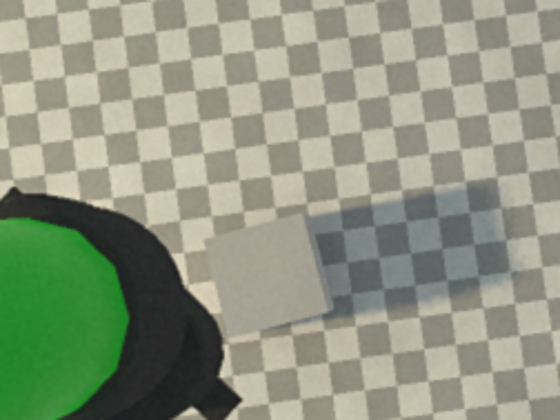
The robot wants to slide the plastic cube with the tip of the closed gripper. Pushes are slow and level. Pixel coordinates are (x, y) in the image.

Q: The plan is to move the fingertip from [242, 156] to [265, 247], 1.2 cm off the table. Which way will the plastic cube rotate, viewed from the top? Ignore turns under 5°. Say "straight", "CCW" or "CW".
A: straight
